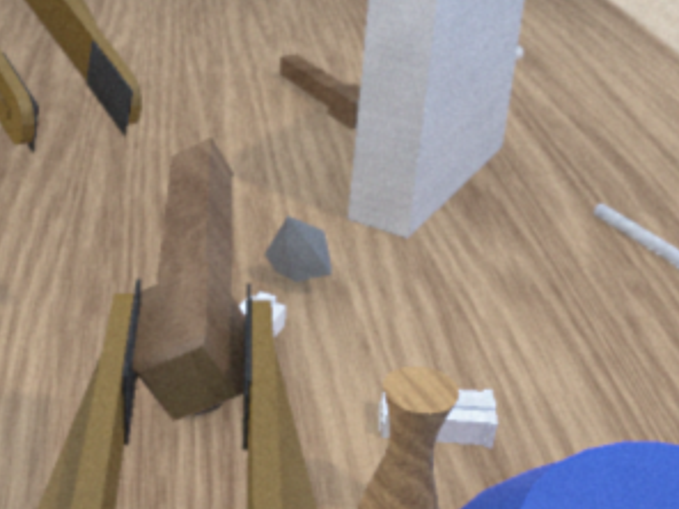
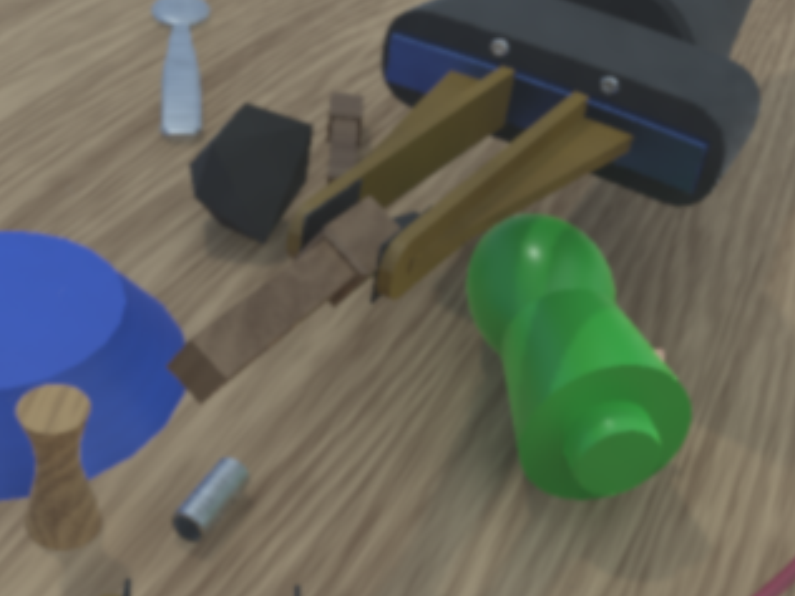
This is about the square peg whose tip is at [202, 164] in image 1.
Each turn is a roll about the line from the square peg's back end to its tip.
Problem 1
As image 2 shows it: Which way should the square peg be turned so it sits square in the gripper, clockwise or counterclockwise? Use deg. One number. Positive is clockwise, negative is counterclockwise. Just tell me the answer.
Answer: -31

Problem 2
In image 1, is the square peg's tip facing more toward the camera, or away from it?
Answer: away

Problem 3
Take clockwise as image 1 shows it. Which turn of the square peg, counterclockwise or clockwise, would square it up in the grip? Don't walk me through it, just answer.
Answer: clockwise
